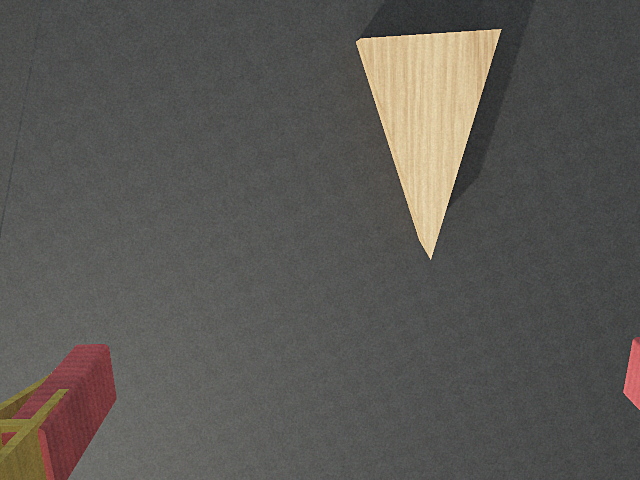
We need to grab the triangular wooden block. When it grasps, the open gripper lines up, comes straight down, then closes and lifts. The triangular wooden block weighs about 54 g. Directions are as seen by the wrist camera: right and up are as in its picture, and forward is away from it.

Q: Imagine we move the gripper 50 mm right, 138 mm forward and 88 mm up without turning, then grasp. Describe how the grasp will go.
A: It's held firmly, and lifts cleanly.
